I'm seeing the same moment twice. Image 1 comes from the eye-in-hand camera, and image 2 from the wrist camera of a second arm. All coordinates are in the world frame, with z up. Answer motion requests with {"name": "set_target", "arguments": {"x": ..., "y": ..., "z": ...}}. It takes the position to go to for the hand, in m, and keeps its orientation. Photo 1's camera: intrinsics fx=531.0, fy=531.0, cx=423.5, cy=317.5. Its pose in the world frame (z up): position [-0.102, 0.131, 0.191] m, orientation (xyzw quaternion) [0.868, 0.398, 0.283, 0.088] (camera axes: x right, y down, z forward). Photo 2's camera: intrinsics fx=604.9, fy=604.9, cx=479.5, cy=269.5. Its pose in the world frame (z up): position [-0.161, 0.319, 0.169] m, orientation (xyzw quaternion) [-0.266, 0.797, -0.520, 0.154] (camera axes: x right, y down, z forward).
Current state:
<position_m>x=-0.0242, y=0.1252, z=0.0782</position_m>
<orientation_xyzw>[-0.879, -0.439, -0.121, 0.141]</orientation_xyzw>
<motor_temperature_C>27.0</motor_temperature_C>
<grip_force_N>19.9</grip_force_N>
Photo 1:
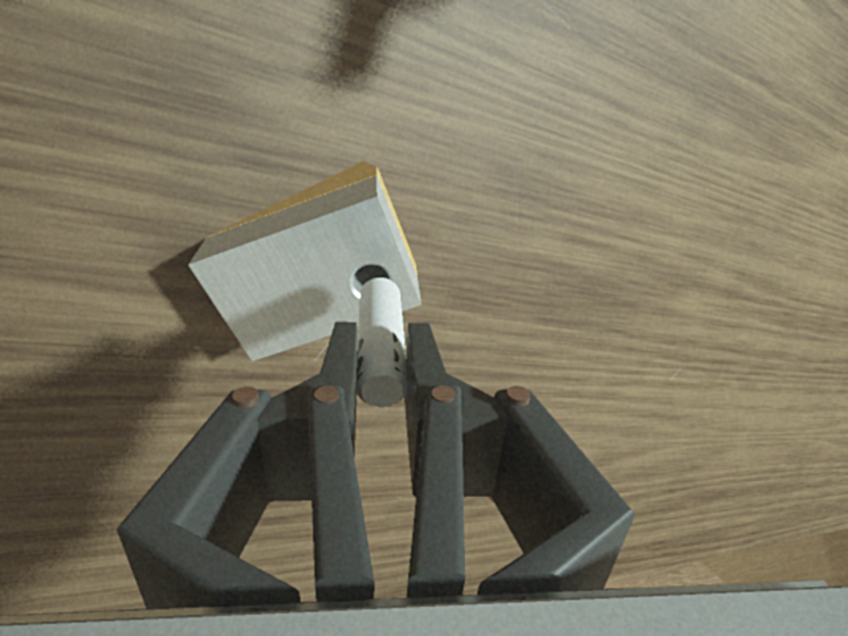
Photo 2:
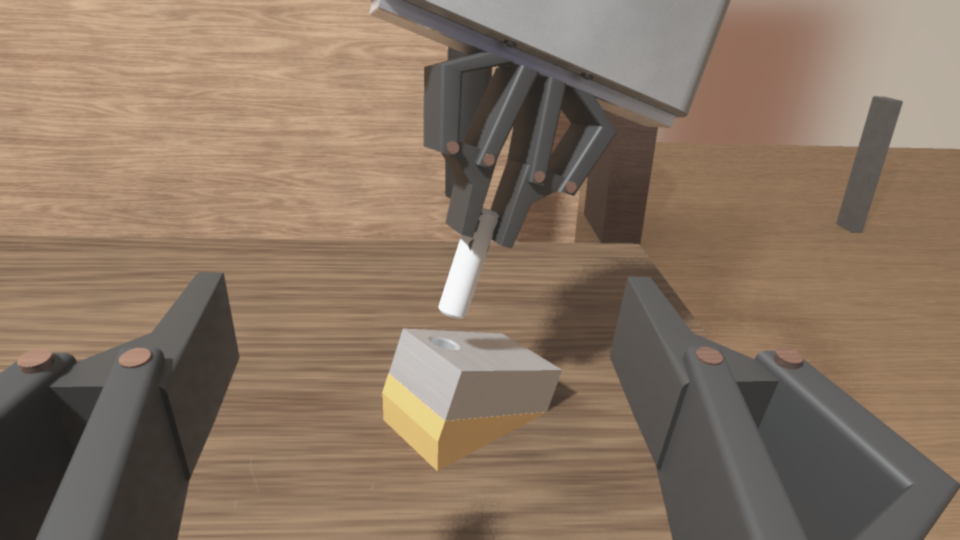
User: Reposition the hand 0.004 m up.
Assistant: {"name": "set_target", "arguments": {"x": -0.0242, "y": 0.1252, "z": 0.0822}}
